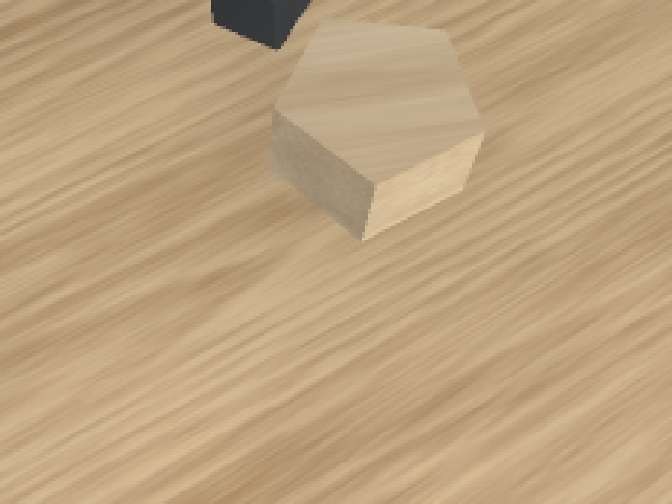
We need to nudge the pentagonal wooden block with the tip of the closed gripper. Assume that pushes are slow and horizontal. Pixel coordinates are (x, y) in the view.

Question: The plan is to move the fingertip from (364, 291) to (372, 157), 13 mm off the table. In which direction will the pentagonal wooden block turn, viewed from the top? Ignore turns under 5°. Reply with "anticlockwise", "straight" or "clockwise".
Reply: straight
